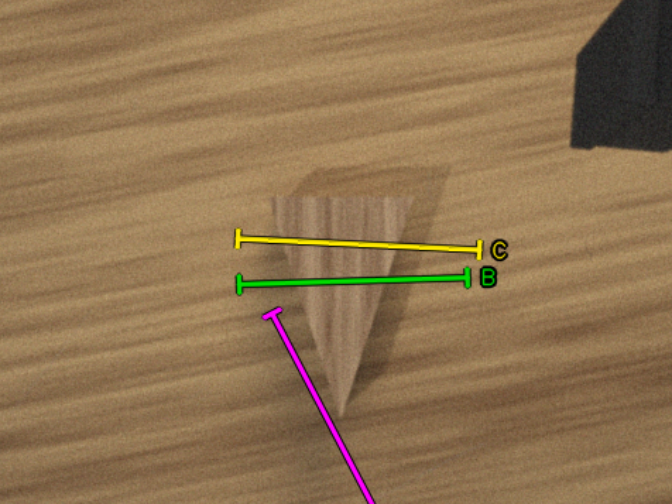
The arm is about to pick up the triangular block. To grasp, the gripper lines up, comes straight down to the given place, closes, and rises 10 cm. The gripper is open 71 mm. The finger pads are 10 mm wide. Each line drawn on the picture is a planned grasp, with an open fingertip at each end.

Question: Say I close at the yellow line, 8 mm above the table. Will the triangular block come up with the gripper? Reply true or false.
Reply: true
